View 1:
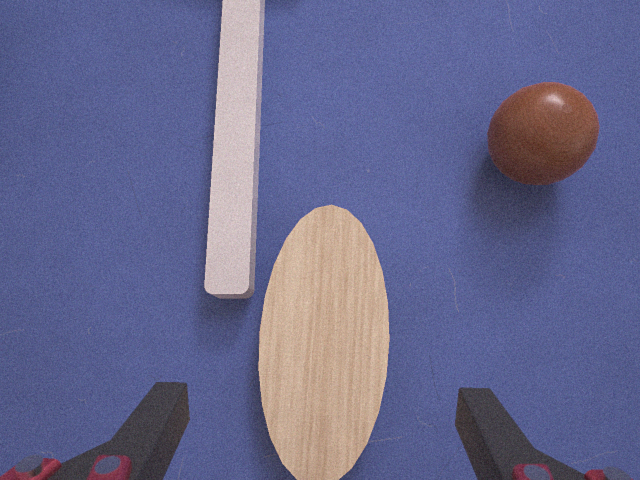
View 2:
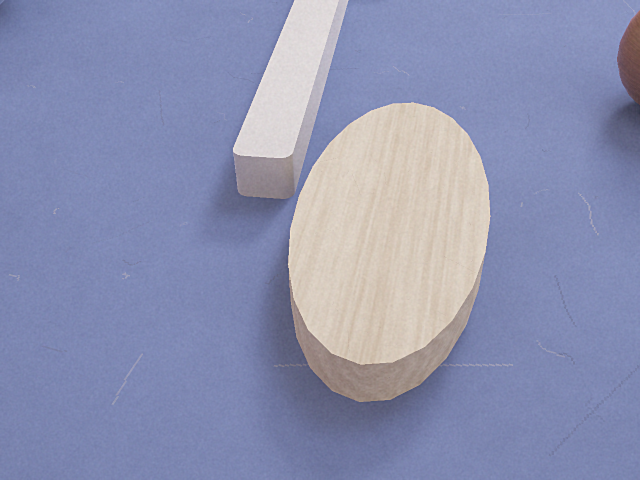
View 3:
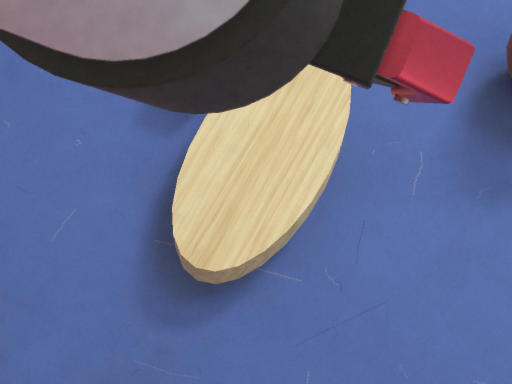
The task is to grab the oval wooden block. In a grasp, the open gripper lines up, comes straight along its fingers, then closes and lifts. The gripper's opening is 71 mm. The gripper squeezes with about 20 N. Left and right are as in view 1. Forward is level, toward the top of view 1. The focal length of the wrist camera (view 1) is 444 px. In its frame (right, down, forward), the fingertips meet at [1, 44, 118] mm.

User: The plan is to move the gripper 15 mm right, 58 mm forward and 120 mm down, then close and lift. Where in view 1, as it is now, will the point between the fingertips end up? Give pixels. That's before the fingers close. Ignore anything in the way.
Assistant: [349, 269]

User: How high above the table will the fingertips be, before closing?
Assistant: 10 mm

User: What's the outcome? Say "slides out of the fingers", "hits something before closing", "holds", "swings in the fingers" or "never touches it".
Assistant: hits something before closing

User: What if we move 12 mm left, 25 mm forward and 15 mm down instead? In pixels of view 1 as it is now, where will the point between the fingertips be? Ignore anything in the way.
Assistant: [284, 313]

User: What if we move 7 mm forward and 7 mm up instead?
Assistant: [322, 376]

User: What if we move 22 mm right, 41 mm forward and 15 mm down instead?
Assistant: [391, 265]

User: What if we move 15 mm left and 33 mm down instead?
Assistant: [277, 393]

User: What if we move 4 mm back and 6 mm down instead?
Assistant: [323, 416]

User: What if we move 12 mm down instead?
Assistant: [322, 400]
